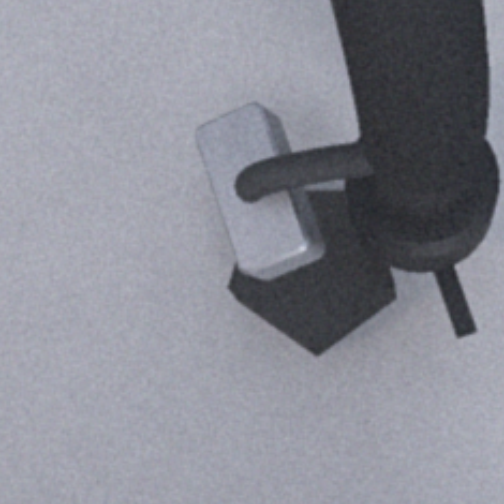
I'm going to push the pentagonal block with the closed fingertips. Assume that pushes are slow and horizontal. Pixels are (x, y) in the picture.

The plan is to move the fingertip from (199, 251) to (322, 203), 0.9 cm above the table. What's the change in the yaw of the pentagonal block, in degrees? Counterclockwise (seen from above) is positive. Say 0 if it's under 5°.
-32

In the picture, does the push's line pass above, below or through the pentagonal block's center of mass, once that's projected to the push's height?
Above it

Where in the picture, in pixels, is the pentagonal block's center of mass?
(314, 267)

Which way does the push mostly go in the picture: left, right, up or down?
right
